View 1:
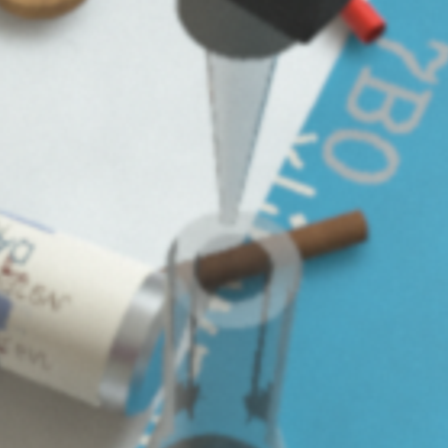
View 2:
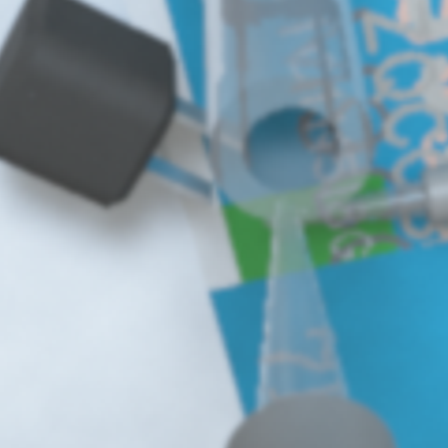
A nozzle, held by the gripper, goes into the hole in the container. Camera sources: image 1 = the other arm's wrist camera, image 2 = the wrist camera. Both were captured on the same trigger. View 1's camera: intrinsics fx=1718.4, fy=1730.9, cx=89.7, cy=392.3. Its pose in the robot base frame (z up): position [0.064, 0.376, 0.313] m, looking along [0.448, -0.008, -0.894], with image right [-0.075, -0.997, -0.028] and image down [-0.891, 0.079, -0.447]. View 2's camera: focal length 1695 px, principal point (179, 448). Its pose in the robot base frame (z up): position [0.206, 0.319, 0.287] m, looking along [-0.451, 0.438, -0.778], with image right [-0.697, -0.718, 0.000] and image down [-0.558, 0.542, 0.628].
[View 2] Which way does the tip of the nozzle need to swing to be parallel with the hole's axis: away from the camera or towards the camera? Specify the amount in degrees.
0 degrees

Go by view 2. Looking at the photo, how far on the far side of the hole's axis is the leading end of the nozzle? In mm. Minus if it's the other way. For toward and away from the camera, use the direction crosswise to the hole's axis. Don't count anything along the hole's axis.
0
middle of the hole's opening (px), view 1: (233, 267)
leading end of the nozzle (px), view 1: (228, 220)
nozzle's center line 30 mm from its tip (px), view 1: (244, 18)
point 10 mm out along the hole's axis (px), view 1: (238, 213)
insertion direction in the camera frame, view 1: [0.03, 0.45, 0.89]
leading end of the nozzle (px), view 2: (285, 204)
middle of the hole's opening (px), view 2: (291, 150)
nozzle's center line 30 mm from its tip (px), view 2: (307, 445)
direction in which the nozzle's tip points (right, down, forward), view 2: [0.00, -0.63, 0.78]
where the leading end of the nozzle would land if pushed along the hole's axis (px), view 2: (280, 153)
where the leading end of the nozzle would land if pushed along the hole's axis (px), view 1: (224, 264)

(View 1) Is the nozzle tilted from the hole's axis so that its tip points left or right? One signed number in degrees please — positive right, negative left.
0

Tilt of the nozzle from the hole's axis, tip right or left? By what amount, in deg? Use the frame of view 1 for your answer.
0 degrees
